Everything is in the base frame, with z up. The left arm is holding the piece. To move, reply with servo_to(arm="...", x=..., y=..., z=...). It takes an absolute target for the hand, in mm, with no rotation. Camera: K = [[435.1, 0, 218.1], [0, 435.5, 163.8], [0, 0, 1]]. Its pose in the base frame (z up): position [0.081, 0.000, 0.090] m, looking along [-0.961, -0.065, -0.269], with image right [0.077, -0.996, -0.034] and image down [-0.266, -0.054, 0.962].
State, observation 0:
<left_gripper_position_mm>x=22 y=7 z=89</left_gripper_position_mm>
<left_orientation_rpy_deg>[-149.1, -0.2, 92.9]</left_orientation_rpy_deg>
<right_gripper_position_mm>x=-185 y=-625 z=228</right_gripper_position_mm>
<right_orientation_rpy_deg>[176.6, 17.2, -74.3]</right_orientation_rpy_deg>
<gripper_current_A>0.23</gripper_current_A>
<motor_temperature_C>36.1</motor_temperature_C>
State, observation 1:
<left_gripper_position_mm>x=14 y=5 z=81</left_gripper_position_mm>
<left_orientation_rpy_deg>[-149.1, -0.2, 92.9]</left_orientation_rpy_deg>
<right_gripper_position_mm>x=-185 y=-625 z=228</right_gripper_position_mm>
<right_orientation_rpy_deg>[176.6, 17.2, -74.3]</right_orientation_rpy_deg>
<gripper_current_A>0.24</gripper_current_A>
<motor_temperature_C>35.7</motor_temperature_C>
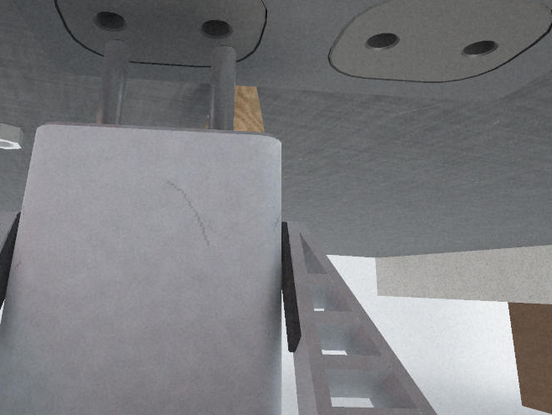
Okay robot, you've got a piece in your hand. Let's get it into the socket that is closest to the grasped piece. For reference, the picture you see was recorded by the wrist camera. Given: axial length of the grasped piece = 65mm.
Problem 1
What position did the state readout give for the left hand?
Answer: x=14 y=5 z=81
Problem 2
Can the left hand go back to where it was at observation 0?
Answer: servo_to(arm="left", x=22, y=7, z=89)
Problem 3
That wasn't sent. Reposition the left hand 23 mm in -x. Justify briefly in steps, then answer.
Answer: Now at x=14 y=5 z=81
Move by x=-23 y=0 z=0
x: 14 - 23 = -9
y: 5 + 0 = 5
z: 81 + 0 = 81
Answer: servo_to(arm="left", x=-9, y=5, z=81)
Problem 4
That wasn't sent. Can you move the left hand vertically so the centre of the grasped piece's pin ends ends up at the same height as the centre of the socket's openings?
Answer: servo_to(arm="left", x=14, y=5, z=77)
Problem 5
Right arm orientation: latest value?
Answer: [176.6, 17.2, -74.3]
